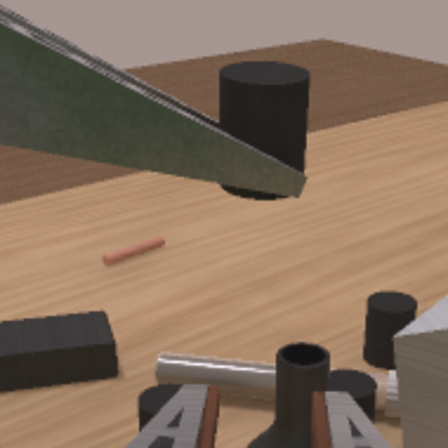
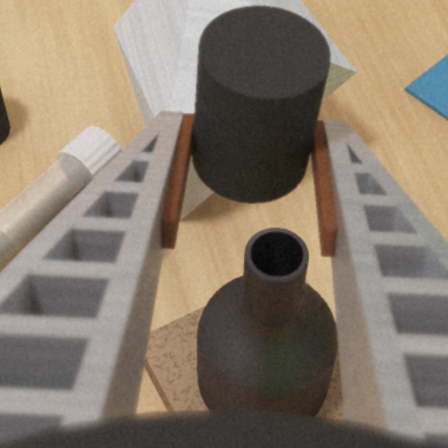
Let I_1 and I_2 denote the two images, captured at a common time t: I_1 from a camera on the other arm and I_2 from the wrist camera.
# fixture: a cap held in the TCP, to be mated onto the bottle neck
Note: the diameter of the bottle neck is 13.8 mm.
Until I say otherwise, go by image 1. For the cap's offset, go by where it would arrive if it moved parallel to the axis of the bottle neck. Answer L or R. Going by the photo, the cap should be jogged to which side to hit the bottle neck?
R

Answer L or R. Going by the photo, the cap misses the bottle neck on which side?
L

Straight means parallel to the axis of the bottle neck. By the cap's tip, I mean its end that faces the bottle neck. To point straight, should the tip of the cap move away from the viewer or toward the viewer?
toward

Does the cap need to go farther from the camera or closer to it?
Closer to the camera, by 2.6 mm.

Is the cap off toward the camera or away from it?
away
